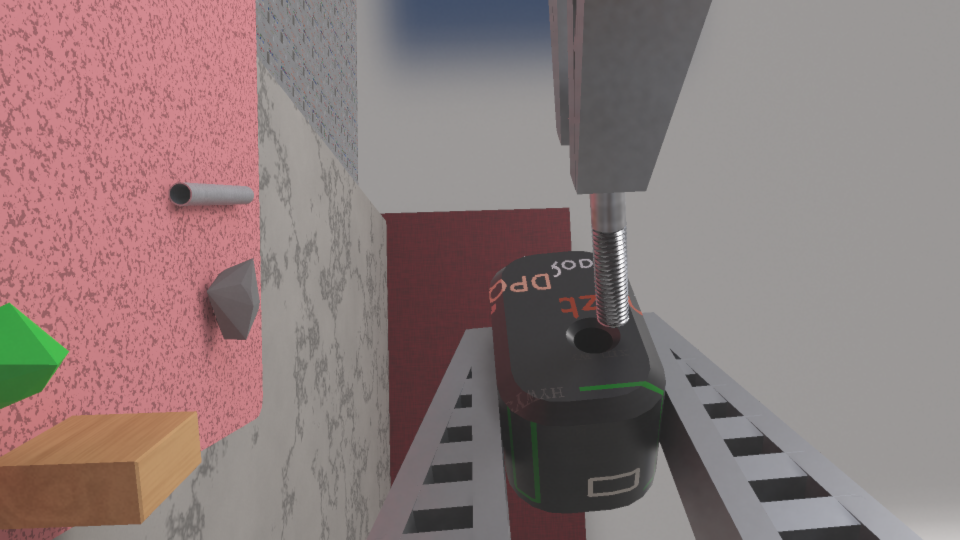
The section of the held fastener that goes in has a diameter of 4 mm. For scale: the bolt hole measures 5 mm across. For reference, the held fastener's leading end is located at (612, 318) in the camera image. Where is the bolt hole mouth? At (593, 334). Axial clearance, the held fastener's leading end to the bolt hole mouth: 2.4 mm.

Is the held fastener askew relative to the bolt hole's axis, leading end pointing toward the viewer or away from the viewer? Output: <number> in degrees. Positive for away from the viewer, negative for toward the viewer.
-1
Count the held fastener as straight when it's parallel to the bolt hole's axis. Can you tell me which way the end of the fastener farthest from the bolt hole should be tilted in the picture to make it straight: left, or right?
Right
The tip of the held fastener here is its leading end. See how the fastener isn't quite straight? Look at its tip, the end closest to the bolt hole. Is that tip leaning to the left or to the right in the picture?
Right
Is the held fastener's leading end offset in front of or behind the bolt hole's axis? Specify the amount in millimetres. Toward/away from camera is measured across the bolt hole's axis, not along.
0.6 mm behind
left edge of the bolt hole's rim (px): (573, 333)
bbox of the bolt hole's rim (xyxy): [573, 322, 613, 348]
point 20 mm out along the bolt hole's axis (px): (595, 196)
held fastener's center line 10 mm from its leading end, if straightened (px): (615, 252)
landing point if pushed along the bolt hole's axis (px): (612, 333)
